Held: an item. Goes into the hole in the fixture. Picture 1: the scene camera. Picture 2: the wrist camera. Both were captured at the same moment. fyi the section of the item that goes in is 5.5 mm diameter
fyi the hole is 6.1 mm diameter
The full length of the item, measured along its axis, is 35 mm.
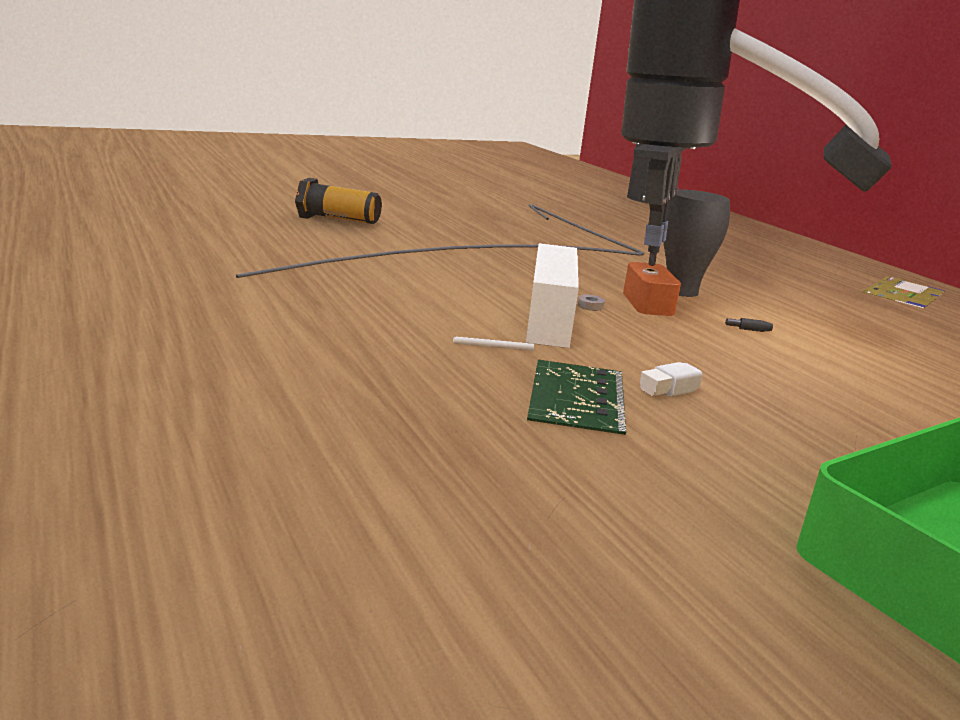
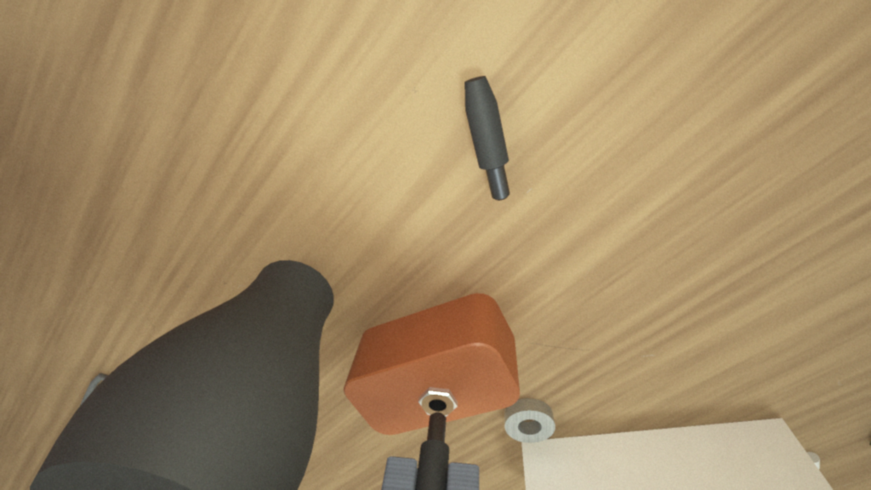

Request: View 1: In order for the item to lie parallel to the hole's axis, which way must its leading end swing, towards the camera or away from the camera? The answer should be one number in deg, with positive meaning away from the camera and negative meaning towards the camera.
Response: 0
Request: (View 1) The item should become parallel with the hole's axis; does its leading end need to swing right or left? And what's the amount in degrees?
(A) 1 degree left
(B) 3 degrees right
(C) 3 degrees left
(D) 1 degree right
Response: C
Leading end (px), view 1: [651, 265]
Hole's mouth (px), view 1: [650, 270]
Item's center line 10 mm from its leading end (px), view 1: [653, 252]
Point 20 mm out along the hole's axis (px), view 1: [655, 245]
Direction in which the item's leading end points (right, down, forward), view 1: [-0.05, 0.93, 0.38]
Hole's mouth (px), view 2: [437, 405]
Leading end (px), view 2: [438, 415]
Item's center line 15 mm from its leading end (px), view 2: [433, 461]
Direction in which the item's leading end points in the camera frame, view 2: [0.09, -0.55, 0.83]
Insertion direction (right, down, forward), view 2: [0.09, -0.50, 0.86]
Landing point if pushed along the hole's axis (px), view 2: [439, 405]
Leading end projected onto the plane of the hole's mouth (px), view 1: [650, 270]
